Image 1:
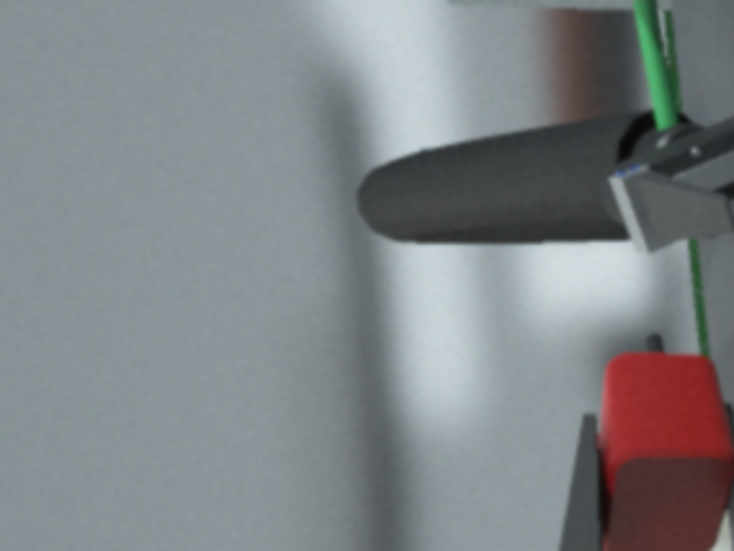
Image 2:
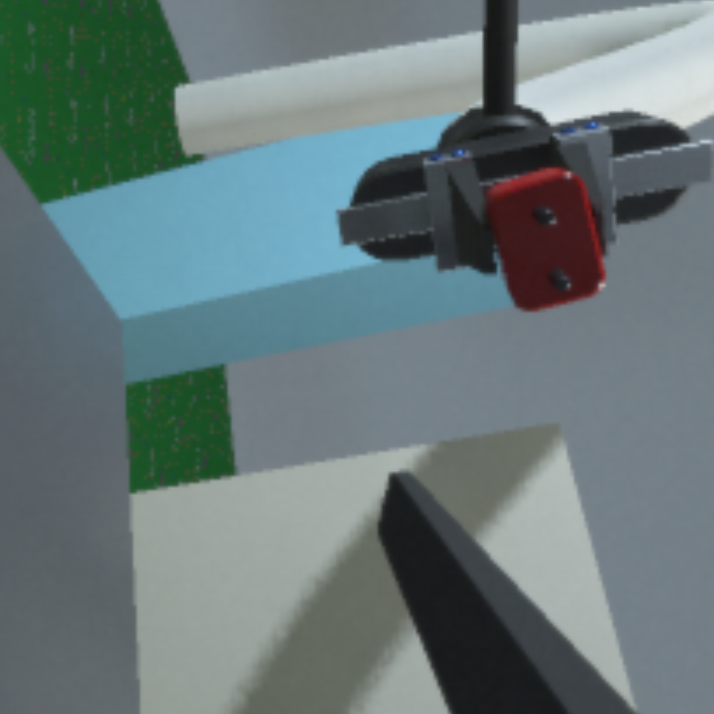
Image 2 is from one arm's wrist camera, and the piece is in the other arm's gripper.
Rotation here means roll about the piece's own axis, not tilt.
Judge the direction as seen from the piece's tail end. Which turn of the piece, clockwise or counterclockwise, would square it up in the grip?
Counterclockwise

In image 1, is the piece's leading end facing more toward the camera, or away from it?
Away
